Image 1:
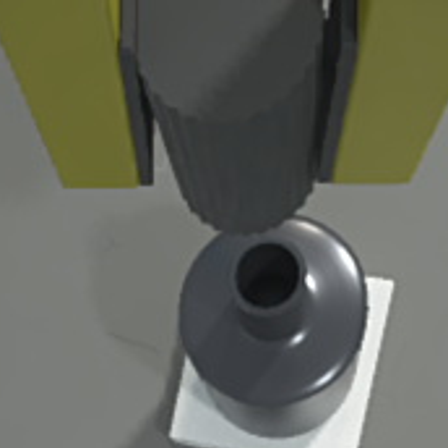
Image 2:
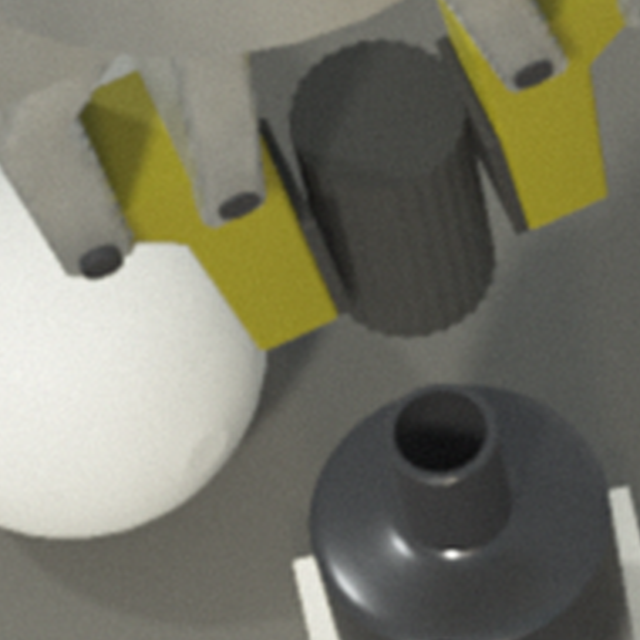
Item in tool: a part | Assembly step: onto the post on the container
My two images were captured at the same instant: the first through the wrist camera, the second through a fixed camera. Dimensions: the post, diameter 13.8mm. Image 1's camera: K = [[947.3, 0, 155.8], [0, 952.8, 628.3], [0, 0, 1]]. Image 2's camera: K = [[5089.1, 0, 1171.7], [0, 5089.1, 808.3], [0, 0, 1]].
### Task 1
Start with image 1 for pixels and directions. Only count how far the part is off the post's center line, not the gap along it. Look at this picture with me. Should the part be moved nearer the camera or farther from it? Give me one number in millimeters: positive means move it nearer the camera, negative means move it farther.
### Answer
+2 mm

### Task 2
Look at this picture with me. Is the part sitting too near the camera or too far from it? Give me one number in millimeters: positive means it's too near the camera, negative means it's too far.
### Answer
-2 mm
